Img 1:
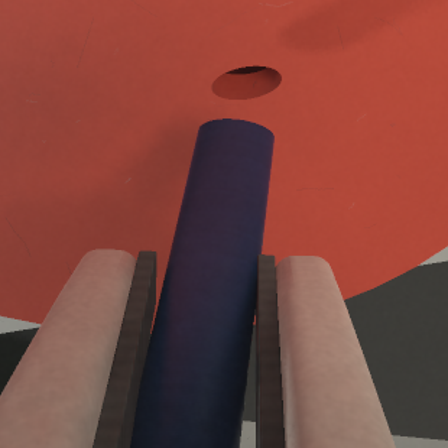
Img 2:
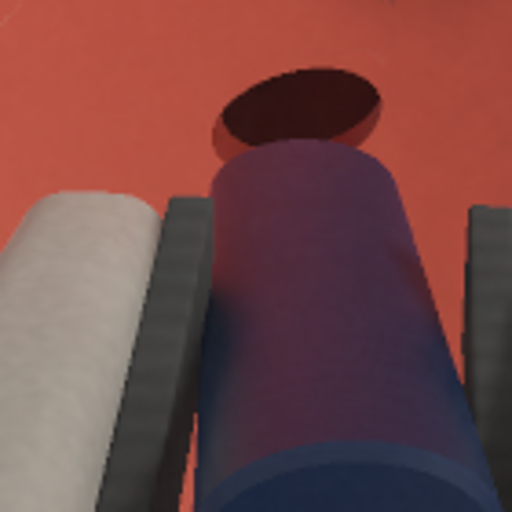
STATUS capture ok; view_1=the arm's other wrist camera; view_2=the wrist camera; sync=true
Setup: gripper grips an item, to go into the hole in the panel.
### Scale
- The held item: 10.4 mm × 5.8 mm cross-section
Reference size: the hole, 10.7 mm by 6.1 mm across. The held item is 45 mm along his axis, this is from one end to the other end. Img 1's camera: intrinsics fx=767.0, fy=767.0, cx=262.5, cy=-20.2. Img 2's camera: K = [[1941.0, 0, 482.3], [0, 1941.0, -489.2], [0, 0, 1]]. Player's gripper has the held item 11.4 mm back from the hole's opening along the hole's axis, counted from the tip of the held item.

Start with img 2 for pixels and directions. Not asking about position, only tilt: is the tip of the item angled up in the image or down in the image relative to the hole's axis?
down
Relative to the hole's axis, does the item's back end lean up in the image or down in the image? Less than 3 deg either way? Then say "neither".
neither
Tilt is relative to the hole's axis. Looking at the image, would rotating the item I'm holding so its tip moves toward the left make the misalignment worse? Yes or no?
Yes
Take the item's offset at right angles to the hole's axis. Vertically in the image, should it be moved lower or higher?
Higher
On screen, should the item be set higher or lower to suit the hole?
higher
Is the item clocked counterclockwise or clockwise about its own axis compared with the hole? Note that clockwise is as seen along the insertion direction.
clockwise
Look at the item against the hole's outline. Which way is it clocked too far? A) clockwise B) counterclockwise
A
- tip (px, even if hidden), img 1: (236, 132)
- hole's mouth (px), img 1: (246, 83)
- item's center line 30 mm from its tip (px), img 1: (200, 341)
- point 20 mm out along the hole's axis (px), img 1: (243, 185)
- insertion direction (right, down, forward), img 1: [0.00, -0.53, 0.85]
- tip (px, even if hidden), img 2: (303, 190)
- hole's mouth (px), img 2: (296, 121)
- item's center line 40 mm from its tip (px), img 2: (342, 480)
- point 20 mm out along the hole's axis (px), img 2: (271, 220)
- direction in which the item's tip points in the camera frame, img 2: [-0.13, 0.09, 0.99]
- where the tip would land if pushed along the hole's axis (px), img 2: (315, 137)
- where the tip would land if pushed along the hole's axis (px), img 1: (238, 78)
